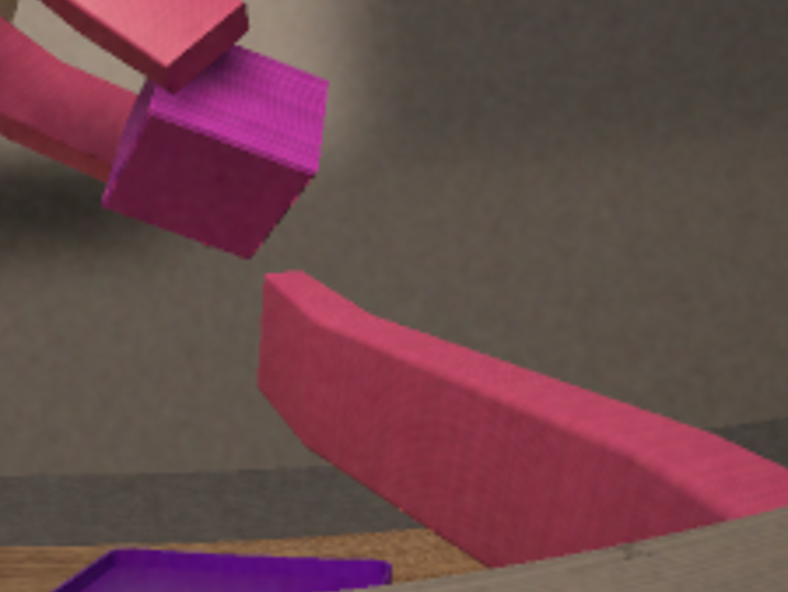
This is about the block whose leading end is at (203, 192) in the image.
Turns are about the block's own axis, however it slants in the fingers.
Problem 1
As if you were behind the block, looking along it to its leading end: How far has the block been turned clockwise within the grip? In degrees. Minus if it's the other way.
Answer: -27

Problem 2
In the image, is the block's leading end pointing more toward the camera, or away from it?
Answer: Toward

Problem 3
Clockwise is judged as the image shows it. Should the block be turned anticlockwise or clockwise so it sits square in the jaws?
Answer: Anticlockwise

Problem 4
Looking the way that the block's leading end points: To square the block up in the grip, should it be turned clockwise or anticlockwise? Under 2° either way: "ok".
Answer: Clockwise
